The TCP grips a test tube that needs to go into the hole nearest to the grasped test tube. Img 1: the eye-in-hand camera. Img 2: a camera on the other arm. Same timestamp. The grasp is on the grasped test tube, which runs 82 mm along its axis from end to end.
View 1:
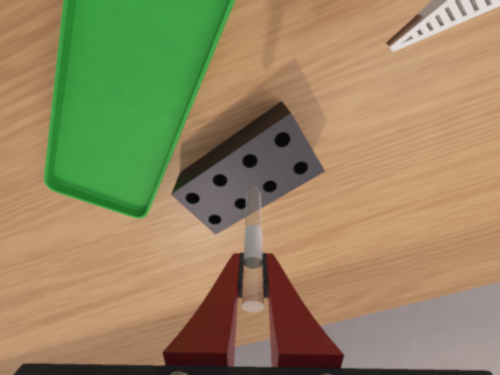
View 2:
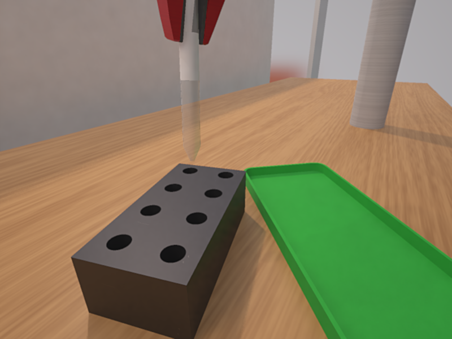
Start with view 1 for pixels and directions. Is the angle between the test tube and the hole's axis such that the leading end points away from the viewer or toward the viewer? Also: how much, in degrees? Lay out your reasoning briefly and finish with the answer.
Leading end at [253, 186]
50 mm back along its center line: [253, 243]
If it were straight, that would be at [260, 238]
The difference has a component of 3.9 px away from the viewer
At about 1.39 px/mm, that's 3.9 / 1.39 = 2.8 mm
Its tail end leans asin(2.8 / 50) = 3° that way, so its leading end points toward the viewer
Final answer: 3 degrees toward
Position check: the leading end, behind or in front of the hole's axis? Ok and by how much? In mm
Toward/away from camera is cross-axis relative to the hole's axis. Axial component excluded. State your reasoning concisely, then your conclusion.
View 1: leading end at [253, 186], hole at [249, 161]
View 2: leading end at [192, 160], hole at [196, 218]
Let g be the gap along the axis, d the offset away from view 1's camera, and s the offset to the right in view 1
s ≈ 0.0 mm
In view 1 it looks 17.2 mm out along the axis: 0.45 g + 0.89 d = 17.2
In view 2 it looks 30.7 mm out along the axis: 0.82 g + 0.44 d - 0.36 s = 30.7
Solving: g = 37.1 mm, d = 0.5 mm
Final answer: 0.5 mm behind
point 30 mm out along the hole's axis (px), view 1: [252, 179]
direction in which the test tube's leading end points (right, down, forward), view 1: [0.01, -0.60, 0.80]
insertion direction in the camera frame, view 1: [-0.06, -0.54, 0.84]
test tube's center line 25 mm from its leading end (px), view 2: [190, 113]
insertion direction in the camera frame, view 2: [0.00, 0.91, 0.41]
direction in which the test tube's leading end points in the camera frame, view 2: [-0.01, 0.95, 0.32]
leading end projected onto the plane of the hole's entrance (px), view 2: [195, 217]
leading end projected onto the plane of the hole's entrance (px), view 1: [250, 161]
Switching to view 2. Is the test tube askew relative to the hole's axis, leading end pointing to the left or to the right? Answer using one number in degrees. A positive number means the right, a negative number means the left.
-2
